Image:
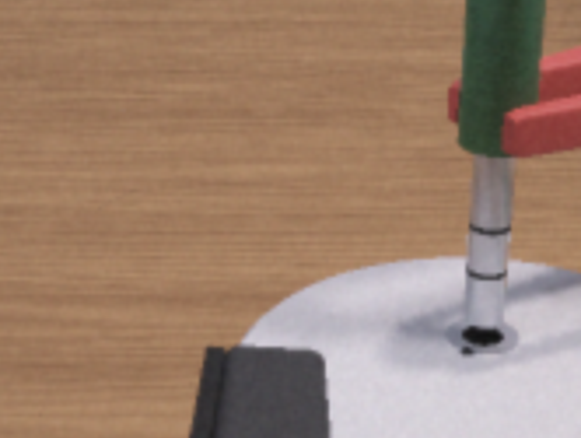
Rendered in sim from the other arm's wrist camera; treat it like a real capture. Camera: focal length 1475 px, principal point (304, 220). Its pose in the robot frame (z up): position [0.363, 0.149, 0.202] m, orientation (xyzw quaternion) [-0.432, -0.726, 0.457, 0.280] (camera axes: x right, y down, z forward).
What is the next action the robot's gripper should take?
It's lined up and straight, so guide it straight in.

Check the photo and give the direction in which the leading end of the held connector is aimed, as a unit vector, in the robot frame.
[0.00, 0.00, -1.00]

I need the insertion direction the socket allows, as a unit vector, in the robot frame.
[0.00, 0.00, -1.00]

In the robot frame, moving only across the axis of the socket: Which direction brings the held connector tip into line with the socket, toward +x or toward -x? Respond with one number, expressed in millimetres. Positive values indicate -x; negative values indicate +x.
-0.1

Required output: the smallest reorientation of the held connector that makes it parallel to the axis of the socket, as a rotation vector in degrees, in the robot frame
[0, 0, 0]
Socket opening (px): (482, 335)
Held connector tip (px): (483, 323)
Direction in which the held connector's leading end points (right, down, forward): [-0.01, 0.91, 0.42]
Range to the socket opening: 23.2 cm
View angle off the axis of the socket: 61 deg
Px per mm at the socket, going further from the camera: 3.2
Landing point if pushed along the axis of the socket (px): (482, 335)
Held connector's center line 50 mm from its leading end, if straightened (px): (505, 11)
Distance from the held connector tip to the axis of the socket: 0.1 mm
